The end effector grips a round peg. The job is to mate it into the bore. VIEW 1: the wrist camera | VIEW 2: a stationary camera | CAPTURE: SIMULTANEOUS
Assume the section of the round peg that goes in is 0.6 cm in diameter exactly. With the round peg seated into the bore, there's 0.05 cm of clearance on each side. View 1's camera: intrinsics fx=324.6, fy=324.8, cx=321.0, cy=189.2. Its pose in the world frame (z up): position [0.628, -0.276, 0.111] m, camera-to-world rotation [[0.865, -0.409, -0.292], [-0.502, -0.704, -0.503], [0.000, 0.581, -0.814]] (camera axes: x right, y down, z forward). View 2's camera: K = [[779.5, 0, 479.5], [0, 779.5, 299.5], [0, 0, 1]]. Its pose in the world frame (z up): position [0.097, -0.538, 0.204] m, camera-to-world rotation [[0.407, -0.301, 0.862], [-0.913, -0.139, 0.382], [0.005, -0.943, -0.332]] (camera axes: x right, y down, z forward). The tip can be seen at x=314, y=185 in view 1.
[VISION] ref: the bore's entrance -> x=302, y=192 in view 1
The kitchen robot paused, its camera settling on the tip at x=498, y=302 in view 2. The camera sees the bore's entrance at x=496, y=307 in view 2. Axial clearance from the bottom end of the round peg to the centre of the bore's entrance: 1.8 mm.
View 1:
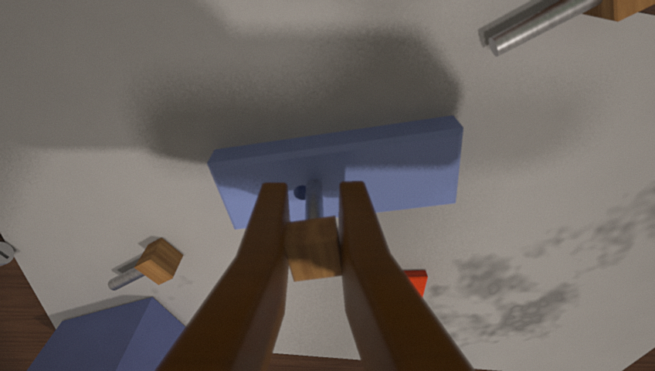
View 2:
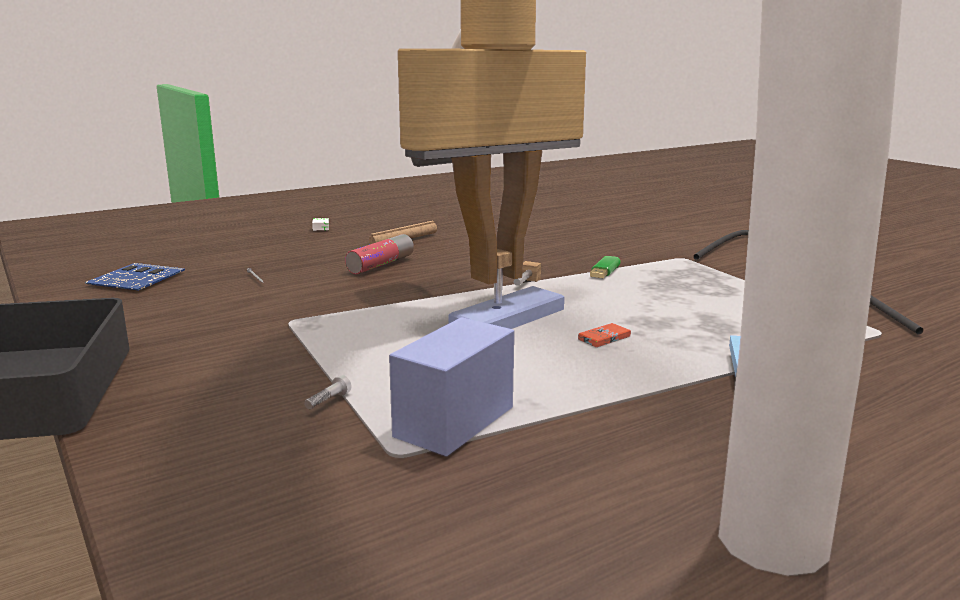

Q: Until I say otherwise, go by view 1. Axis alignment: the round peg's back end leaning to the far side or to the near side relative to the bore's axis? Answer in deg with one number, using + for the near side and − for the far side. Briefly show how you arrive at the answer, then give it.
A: If it were straight, the round peg would be seen about 35° from end-on
It's seen about 33° from end-on
Its back end leans 35 - 33 = 2° to the near side, so its tip points to the far side
Answer: 2
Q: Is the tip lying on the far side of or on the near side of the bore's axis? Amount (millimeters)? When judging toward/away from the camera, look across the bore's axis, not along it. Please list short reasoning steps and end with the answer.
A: View 1: tip at x=314, y=185, bore at x=302, y=192
View 2: tip at x=498, y=302, bore at x=496, y=307
Let g be the gap along the axis, d the offset away from view 1's camera, and s the offset to the right in view 1
s ≈ 4.1 mm
In view 1 it looks -2.9 mm out along the axis: 0.59 g + 0.81 d - 0.02 s = -2.9
In view 2 it looks 3.8 mm out along the axis: 0.94 g - 0.28 d + 0.19 s = 3.8
Solving: g = 1.8 mm, d = -4.8 mm
Answer: 4.8 mm to the near side
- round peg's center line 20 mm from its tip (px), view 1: x=314, y=220
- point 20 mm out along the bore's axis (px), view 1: x=299, y=229
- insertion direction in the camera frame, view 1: [0.00, -0.58, 0.81]
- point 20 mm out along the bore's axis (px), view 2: x=497, y=281
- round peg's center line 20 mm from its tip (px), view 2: x=498, y=275
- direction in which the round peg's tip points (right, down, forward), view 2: [0.00, 0.96, 0.29]
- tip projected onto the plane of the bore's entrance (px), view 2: x=497, y=304
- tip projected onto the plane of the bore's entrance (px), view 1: x=314, y=183
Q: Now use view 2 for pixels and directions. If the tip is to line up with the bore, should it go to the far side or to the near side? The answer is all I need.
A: near side
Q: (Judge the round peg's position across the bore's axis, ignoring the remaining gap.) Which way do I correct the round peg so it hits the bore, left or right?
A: left
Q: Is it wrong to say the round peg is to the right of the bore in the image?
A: No
